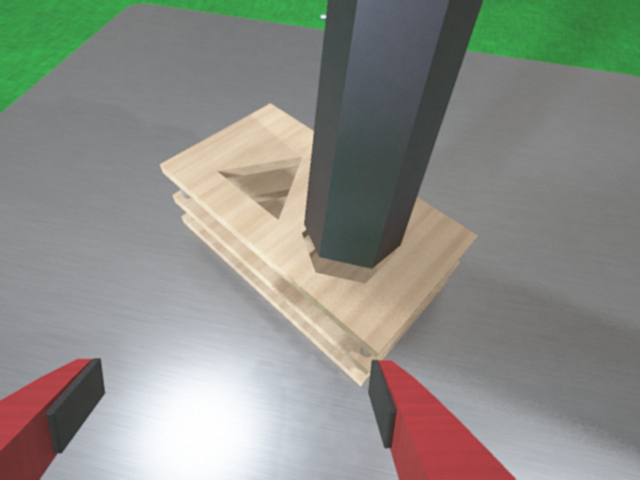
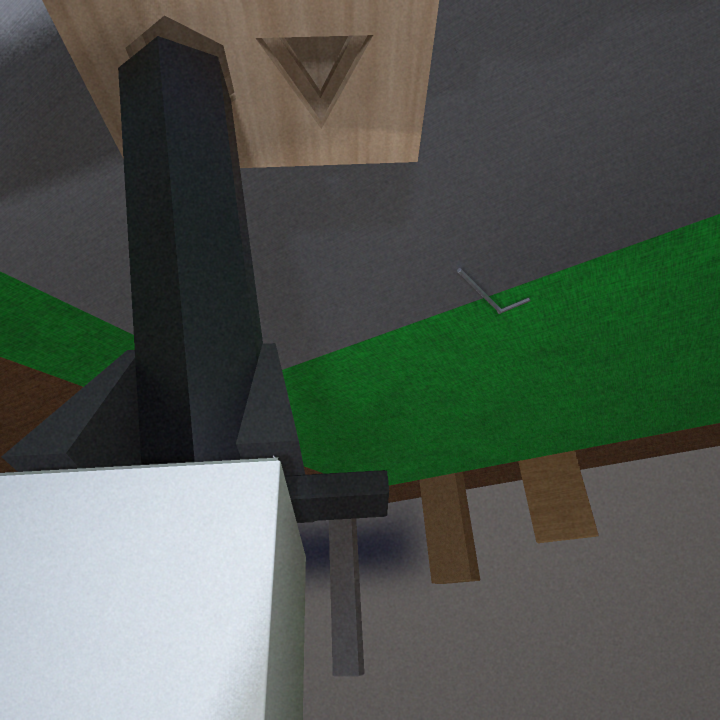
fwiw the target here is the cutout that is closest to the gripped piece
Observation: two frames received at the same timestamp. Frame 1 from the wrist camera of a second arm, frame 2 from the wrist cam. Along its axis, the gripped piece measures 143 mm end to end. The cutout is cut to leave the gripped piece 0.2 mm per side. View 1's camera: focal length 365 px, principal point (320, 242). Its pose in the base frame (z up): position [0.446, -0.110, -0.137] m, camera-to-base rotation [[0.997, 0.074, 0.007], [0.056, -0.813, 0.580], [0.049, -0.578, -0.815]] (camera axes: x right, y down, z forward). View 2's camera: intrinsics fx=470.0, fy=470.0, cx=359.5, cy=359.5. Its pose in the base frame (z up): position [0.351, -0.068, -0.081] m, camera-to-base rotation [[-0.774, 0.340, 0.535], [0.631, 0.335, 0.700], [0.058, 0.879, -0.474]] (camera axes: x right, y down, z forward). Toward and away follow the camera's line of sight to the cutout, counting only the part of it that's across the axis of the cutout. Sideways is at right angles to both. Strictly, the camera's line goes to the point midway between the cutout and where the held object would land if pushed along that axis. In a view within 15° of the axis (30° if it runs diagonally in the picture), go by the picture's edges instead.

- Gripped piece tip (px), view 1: (351, 237)
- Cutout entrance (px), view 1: (348, 242)
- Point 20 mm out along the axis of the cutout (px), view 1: (354, 210)
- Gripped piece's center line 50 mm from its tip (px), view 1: (378, 109)
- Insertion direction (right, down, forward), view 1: [-0.05, 0.58, 0.81]
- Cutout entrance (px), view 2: (183, 75)
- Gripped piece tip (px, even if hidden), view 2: (177, 82)
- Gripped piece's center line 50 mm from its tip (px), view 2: (189, 204)
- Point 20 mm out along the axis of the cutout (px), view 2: (176, 109)
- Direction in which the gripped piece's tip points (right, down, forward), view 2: [-0.18, -0.95, 0.25]
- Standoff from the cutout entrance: 5.6 mm
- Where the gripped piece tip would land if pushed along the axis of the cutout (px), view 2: (179, 73)
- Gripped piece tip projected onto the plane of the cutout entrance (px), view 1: (349, 245)

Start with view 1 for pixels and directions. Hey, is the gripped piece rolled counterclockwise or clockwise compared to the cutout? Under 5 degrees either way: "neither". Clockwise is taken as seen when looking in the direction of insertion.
neither

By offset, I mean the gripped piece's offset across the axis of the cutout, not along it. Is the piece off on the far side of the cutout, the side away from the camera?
No

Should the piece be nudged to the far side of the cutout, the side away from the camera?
Yes

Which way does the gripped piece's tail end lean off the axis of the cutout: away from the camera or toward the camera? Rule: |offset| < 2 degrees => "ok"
Away

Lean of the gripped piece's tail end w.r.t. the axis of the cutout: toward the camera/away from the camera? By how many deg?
Away, 15 degrees

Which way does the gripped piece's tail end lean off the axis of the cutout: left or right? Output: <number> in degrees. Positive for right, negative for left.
+1

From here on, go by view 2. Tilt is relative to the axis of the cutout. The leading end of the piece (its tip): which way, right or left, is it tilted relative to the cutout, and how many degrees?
Left, 12°

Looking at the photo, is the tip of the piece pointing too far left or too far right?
It's pointing too far left.
